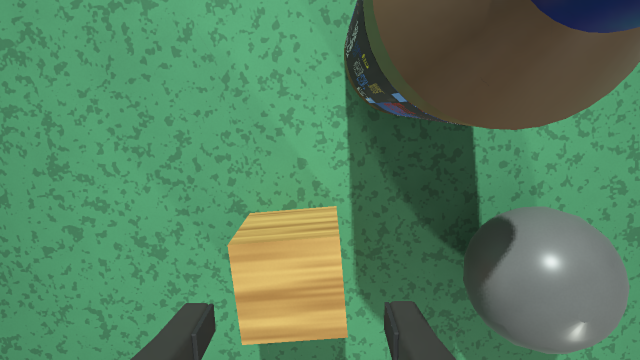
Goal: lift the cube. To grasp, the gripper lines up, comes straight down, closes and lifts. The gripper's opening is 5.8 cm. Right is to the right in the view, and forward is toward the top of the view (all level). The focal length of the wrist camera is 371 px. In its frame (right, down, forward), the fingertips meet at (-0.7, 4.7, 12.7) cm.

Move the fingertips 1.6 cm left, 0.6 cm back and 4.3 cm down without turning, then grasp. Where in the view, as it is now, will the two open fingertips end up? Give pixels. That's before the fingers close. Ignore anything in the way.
(208, 275) and (334, 274)

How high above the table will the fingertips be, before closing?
2.2 cm

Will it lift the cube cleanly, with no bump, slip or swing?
No.
